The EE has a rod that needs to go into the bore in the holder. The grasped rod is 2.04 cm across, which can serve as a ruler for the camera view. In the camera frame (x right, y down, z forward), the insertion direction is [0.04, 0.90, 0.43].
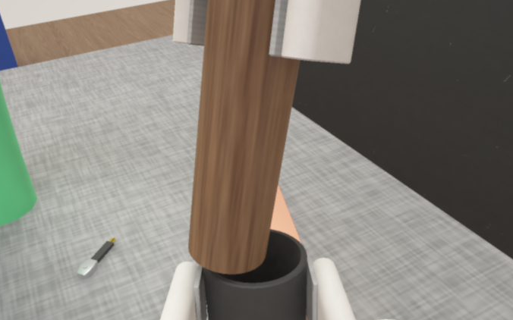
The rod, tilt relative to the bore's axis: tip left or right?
left
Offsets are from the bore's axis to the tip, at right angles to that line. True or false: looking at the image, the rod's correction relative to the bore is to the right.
True
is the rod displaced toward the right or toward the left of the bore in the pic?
toward the left
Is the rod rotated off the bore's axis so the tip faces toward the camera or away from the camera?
away
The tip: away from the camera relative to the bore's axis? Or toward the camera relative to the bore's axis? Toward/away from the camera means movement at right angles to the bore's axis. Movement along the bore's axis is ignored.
toward
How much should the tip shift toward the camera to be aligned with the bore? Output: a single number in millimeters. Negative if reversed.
-3.2
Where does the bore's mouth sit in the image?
[254, 254]
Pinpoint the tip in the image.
[227, 248]
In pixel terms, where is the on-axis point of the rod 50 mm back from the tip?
[251, 60]
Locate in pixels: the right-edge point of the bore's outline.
[300, 251]
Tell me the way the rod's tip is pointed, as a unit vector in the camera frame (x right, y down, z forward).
[-0.12, 0.87, 0.48]
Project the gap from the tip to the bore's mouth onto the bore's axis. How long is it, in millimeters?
4.6 mm
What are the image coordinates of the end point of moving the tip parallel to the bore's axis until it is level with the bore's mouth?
[228, 262]
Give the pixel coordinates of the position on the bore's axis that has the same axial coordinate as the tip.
[254, 240]
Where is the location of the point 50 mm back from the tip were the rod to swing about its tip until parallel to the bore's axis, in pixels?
[213, 55]
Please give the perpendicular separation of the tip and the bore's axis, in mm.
7.9 mm
